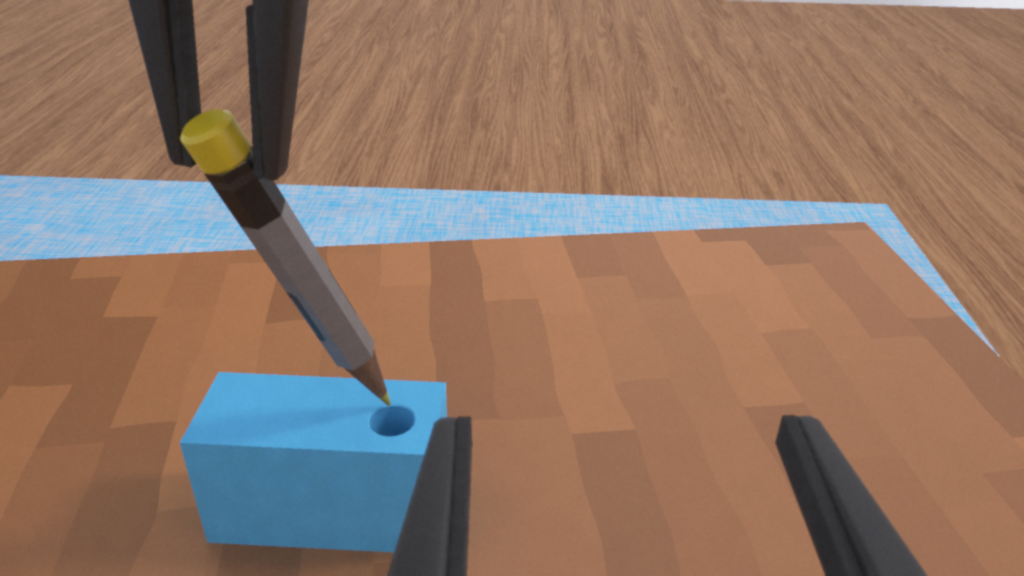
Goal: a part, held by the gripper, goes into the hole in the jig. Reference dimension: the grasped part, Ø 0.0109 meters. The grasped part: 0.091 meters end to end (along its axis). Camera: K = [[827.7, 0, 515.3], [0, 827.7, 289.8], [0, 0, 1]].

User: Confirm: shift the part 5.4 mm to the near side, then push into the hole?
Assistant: No. Tilt the part's top 20° right and 8° to the far side, pivoting on its bottom. Then make that move, and guide it straight in.

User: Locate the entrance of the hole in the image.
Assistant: (392, 419)

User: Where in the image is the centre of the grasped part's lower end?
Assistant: (389, 404)

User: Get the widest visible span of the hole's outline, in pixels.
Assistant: 45 px

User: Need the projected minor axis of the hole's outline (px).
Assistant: 30 px

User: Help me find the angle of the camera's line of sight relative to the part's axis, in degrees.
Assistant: 45°

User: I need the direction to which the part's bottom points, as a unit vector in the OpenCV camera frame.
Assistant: [0.29, 0.69, 0.67]

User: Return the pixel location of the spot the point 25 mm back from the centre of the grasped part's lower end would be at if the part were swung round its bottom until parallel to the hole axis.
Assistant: (382, 328)

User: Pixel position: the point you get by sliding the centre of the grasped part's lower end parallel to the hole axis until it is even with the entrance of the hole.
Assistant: (389, 406)
